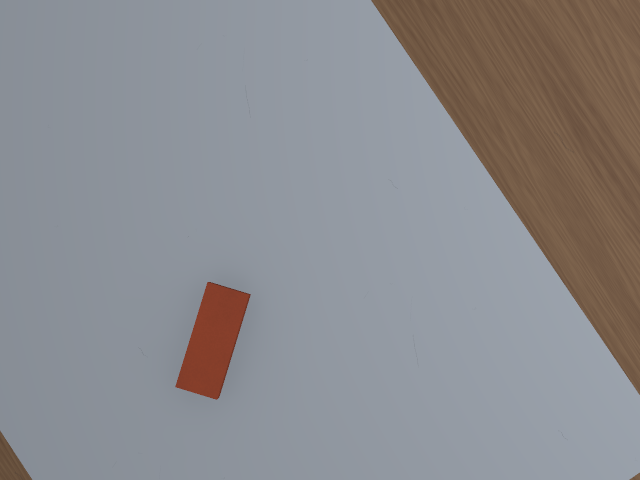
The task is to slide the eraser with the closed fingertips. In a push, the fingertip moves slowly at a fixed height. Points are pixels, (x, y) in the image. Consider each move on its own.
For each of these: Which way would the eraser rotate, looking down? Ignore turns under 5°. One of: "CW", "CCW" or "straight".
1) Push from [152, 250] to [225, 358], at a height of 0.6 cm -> CW
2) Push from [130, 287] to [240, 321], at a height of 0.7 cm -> CW
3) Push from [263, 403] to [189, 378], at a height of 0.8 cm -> CW
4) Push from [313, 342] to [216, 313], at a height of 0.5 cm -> CCW
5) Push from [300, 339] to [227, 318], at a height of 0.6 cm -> CCW
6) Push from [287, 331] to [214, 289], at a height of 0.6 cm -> CCW
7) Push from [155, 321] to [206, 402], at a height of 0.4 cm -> CCW
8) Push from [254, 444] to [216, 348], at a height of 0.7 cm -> CW
